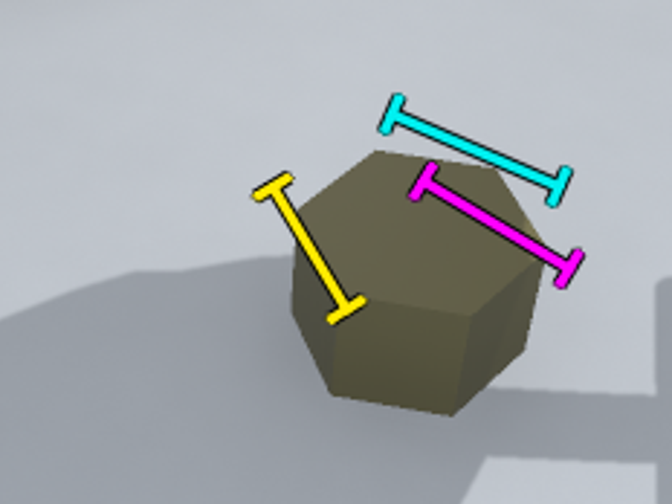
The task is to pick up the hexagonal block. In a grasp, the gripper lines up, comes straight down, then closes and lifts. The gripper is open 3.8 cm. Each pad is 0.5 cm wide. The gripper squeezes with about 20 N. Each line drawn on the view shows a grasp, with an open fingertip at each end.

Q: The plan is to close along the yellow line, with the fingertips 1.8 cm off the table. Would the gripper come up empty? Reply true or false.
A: true
